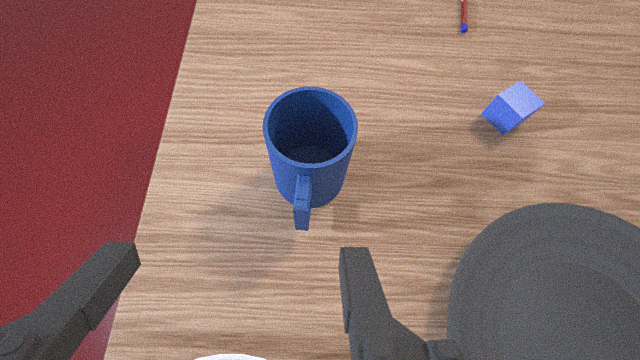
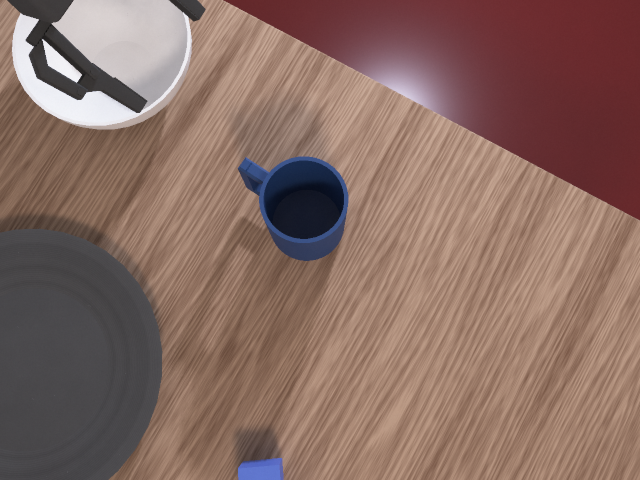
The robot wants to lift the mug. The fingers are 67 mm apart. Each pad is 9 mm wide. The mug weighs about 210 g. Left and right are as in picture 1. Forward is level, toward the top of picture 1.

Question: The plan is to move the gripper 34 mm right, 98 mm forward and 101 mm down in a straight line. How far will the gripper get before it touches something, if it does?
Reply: About 133 mm
